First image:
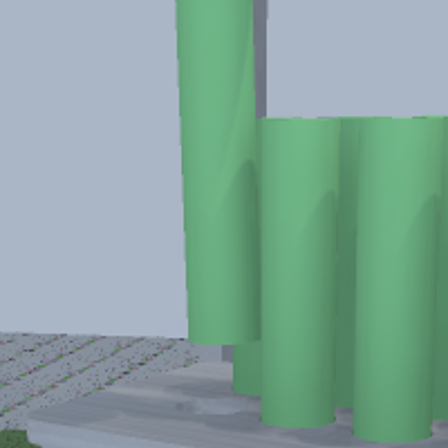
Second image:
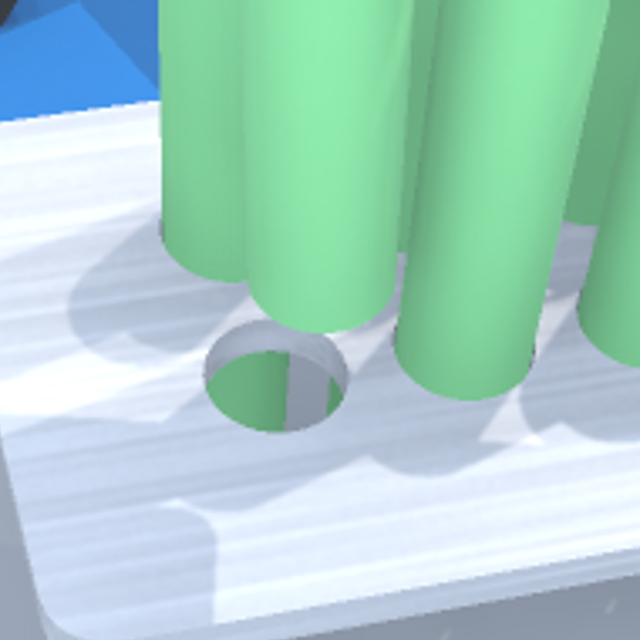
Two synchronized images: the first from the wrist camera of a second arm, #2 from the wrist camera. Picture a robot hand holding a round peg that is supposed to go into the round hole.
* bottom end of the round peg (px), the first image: [224, 339]
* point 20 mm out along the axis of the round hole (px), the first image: [210, 265]

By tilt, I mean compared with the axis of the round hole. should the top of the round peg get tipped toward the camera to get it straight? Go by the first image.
yes

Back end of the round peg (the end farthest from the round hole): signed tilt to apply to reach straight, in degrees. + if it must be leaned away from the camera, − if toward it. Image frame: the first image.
-2°
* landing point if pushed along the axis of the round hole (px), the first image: [225, 409]
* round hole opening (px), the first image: [212, 406]
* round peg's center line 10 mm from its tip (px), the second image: [323, 161]

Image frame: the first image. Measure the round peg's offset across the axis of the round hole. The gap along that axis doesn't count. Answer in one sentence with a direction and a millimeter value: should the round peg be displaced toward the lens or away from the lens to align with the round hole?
It should be displaced 2.0 mm away from the lens.
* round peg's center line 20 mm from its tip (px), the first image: [219, 192]
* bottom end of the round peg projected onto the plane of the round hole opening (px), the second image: [313, 375]
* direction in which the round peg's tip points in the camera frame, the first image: [0.05, 0.97, 0.25]
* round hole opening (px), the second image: [275, 374]
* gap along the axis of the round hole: 10.0 mm

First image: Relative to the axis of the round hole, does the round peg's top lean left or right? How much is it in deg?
1 deg left
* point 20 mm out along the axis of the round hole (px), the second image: [287, 161]
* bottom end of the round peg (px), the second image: [321, 276]

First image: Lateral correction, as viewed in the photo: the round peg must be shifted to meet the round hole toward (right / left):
Left

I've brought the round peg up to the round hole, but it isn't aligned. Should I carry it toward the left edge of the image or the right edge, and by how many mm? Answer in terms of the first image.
The left edge, 1.9 mm

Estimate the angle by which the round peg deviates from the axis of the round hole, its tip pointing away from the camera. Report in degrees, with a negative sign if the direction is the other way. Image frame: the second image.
0

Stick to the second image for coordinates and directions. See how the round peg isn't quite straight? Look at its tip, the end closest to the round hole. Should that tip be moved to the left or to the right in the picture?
Left

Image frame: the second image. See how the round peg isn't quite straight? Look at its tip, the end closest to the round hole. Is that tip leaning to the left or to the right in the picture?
Right
